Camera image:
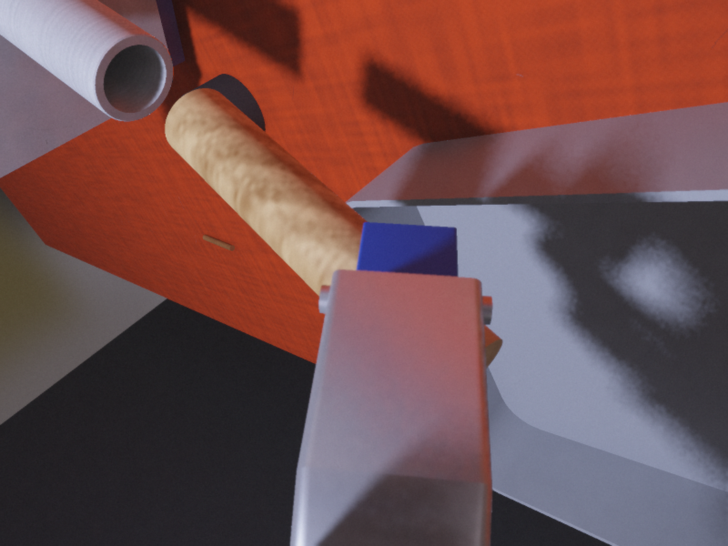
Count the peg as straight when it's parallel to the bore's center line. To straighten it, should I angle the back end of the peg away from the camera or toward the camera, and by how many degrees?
Away from the camera, 5 degrees
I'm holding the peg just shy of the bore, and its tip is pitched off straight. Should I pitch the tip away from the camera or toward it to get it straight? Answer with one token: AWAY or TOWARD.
TOWARD
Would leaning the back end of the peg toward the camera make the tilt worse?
Yes
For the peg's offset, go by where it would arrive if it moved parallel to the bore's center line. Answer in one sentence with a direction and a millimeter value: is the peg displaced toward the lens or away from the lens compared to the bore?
It is displaced 1 mm toward the lens.
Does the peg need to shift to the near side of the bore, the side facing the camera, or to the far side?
far
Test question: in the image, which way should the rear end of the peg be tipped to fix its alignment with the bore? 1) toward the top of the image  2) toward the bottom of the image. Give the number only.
1
